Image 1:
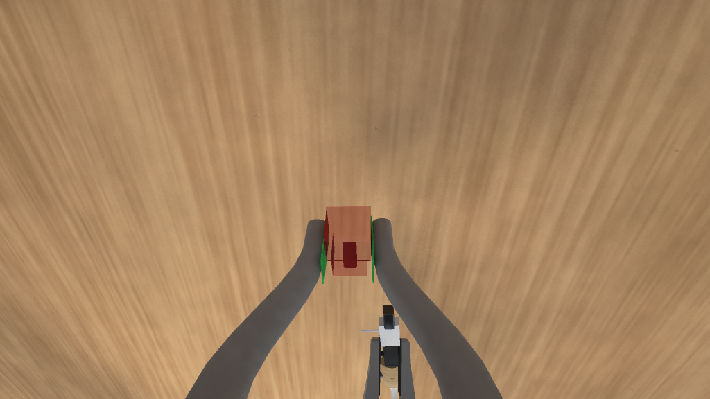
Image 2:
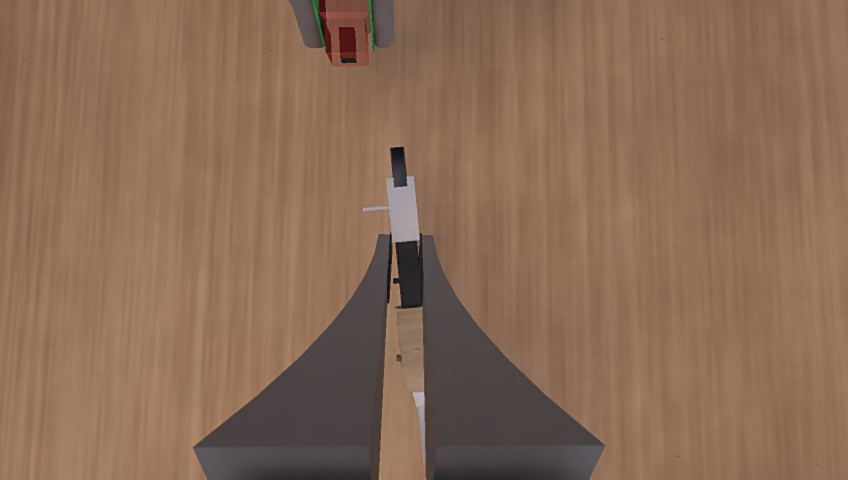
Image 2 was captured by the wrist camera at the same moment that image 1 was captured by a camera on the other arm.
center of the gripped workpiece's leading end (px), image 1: (388, 309)
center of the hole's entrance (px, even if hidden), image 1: (350, 262)
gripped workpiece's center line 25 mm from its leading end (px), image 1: (390, 337)
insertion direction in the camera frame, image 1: [-0.03, -0.68, -0.73]
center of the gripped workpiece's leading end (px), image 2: (397, 147)
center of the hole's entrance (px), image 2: (348, 60)
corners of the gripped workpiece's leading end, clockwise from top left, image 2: (389, 147), (404, 146), (404, 148), (390, 149)
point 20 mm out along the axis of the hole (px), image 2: (351, 123)
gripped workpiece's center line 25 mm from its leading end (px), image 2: (404, 225)
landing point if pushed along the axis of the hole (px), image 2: (393, 55)
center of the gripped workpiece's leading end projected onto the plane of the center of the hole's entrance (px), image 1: (390, 271)
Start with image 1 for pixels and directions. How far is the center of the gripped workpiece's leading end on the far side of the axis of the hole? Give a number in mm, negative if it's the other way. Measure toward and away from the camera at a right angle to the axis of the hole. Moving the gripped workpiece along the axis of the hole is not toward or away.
-3.8
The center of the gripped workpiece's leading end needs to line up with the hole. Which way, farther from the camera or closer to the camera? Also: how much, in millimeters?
3.8 mm farther
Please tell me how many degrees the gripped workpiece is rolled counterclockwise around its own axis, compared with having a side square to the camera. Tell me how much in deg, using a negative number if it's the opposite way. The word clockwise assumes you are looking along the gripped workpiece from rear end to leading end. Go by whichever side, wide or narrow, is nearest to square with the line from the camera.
2.0
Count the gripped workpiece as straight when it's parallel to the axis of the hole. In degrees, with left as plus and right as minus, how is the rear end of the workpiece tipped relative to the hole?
-3.5°
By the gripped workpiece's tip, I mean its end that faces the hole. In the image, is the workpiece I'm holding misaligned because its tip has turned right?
No
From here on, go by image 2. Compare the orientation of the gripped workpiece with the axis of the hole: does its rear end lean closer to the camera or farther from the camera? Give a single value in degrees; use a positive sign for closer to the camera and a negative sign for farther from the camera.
0.6
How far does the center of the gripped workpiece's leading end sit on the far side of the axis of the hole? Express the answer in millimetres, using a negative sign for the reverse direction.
-4.7
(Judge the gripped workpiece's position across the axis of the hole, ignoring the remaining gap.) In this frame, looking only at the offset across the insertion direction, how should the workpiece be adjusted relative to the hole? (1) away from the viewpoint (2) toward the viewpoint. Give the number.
1
